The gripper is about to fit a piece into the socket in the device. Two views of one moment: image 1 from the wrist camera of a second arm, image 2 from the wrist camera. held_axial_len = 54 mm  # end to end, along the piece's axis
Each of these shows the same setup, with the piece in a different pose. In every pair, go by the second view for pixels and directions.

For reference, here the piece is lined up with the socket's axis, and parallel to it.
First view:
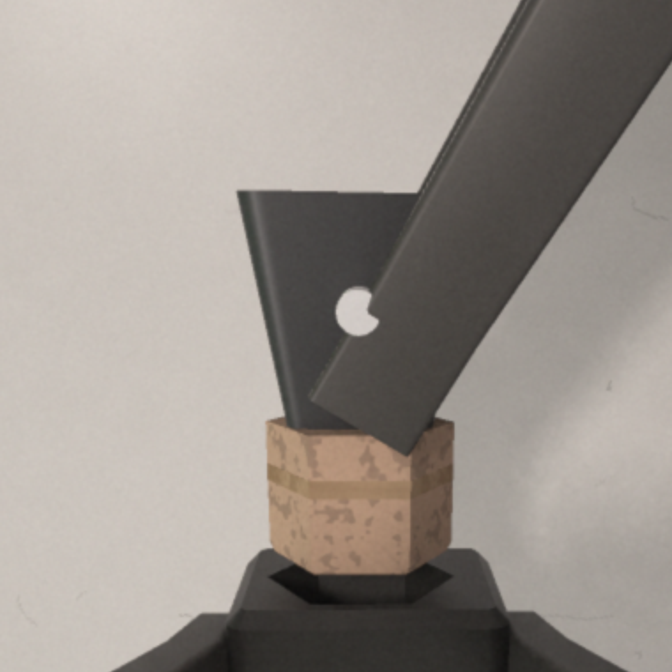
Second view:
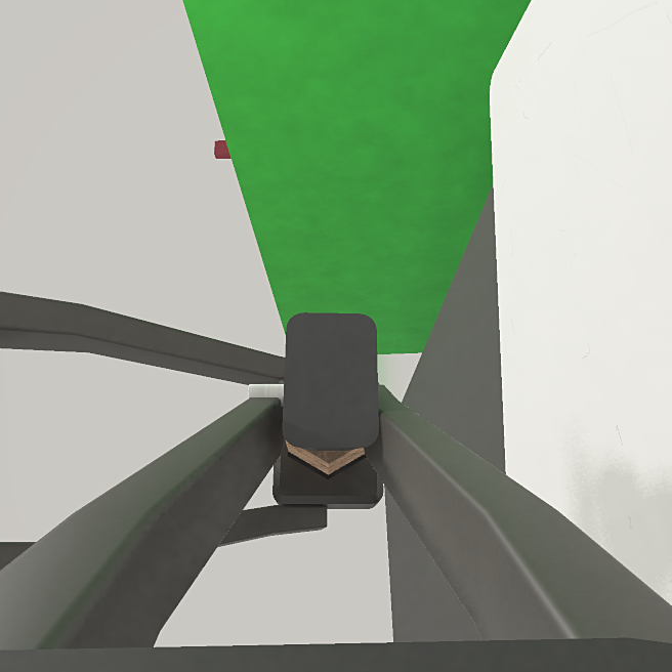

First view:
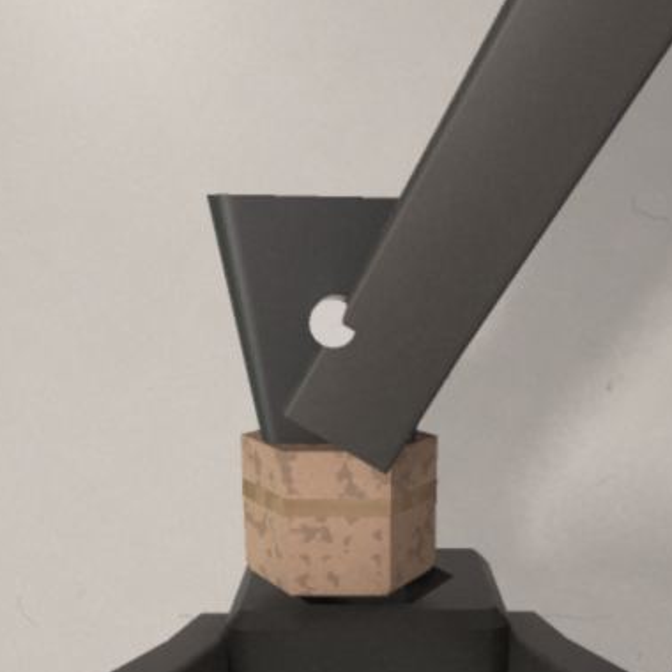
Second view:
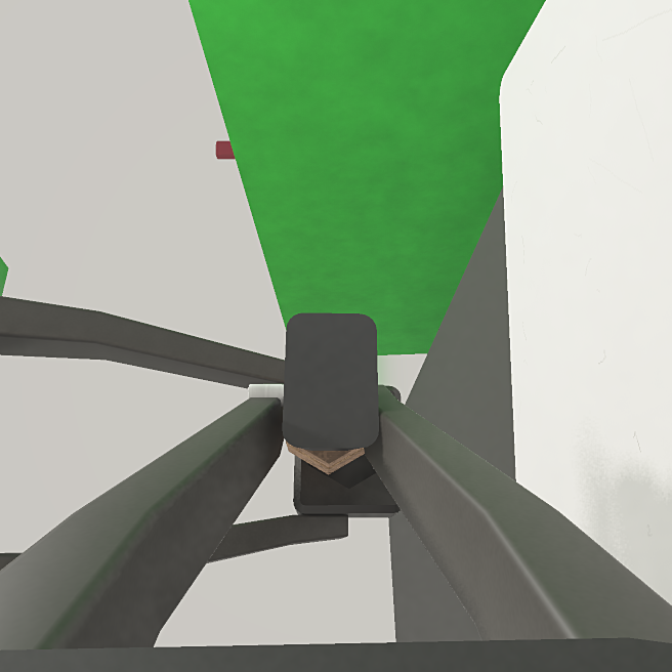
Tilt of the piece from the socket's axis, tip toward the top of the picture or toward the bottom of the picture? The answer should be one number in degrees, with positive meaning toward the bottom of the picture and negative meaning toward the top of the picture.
0
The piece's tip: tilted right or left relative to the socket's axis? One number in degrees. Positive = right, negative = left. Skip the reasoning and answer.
0
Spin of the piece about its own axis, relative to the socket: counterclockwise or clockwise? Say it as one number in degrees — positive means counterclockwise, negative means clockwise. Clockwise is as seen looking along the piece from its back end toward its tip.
0
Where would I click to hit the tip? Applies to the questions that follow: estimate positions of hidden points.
(328, 429)
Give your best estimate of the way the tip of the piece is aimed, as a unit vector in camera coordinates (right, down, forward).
[-0.06, 0.36, 0.93]
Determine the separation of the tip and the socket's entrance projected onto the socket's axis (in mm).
3.5

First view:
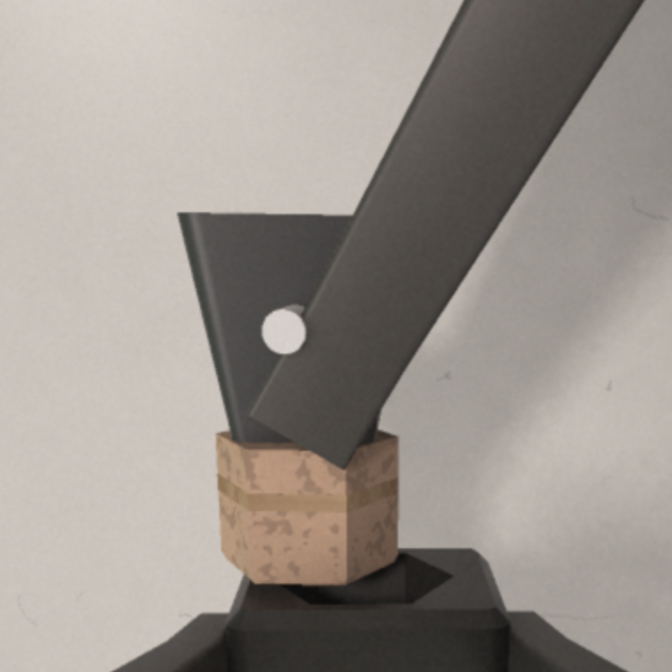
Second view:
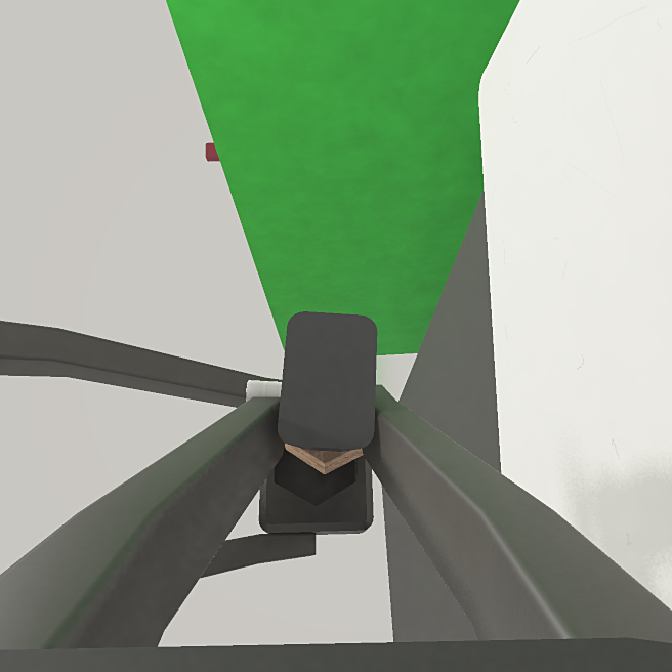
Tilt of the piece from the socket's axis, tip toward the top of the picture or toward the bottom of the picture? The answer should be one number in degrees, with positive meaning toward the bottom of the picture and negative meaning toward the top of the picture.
0
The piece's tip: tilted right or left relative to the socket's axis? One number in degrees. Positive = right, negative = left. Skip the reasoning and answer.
0
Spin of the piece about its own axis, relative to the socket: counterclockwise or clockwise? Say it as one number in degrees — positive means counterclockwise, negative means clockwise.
-4
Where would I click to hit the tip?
(327, 430)
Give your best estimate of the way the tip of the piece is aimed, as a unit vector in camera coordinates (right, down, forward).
[-0.06, 0.36, 0.93]
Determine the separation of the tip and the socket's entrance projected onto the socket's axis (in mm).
1.6

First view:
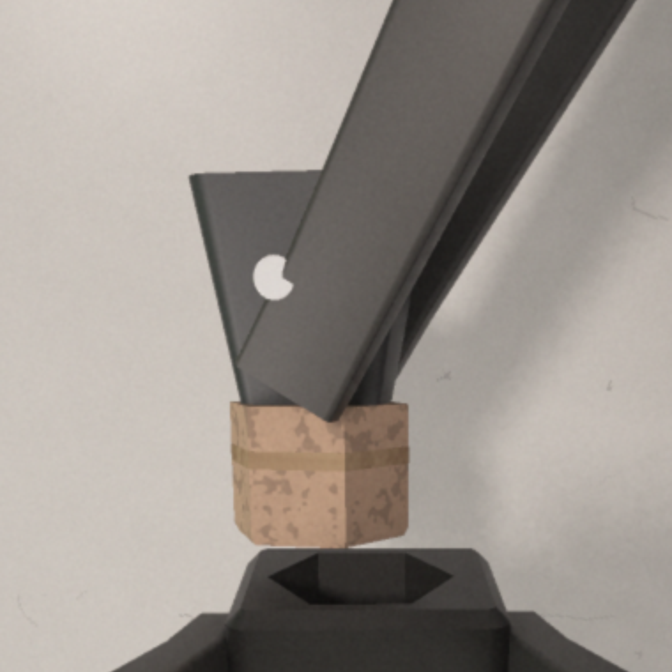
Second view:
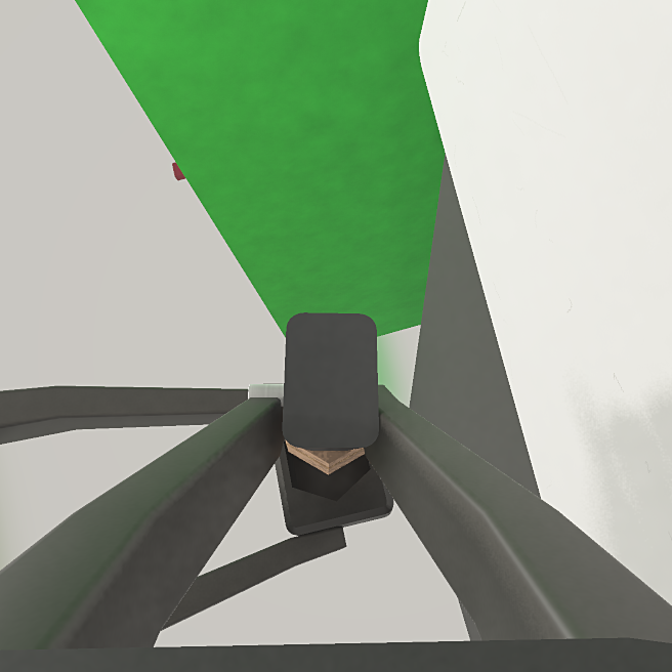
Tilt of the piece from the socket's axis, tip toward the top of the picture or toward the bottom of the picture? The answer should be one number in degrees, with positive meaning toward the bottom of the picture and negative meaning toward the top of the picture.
2
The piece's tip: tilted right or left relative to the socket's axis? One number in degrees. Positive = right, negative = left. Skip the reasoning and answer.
-5
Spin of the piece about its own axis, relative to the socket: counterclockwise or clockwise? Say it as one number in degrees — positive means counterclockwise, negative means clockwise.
-12
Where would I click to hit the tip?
(328, 430)
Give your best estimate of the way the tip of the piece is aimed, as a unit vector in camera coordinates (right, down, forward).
[-0.06, 0.36, 0.93]
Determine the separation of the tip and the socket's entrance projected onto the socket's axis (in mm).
6.7

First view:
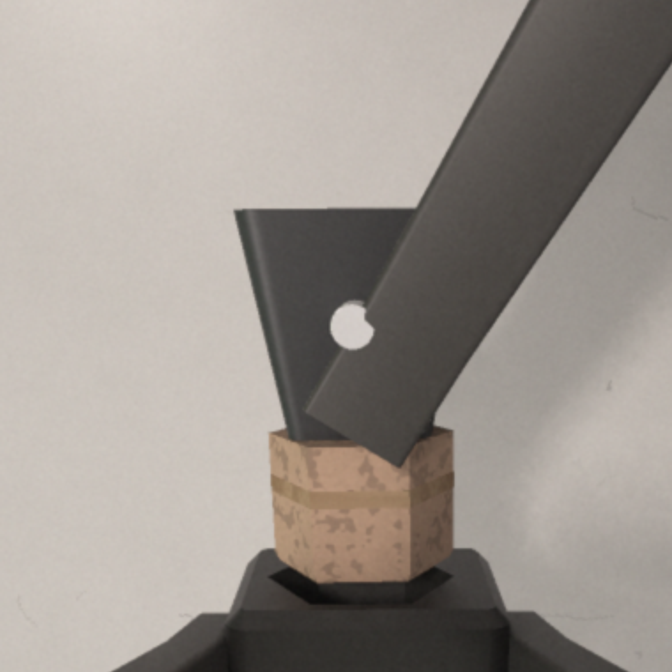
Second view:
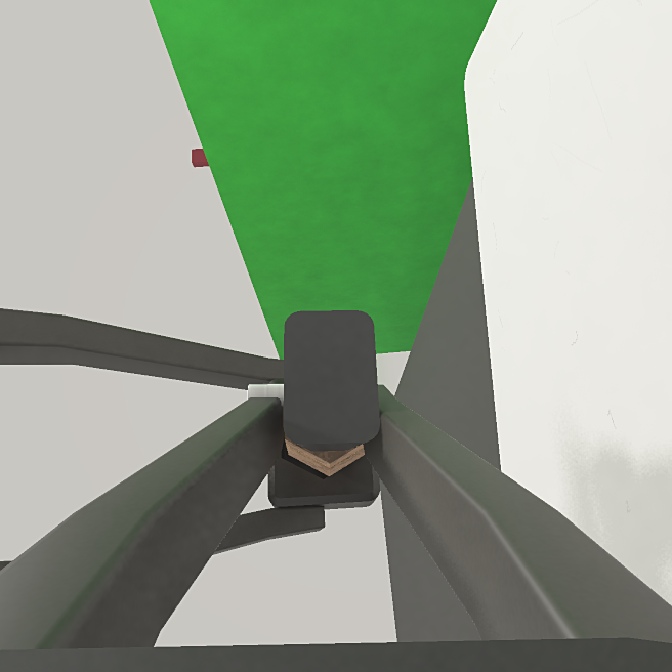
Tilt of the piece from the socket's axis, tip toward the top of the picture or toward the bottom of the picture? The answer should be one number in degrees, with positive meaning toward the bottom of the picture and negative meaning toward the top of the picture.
1
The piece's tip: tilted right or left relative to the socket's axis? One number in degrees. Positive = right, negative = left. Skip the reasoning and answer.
0
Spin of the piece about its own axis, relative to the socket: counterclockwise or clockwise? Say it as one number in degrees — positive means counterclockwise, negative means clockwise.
-1
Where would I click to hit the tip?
(328, 432)
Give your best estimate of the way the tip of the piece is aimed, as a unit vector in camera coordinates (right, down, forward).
[-0.06, 0.39, 0.92]
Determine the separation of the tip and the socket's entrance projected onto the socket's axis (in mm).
2.5
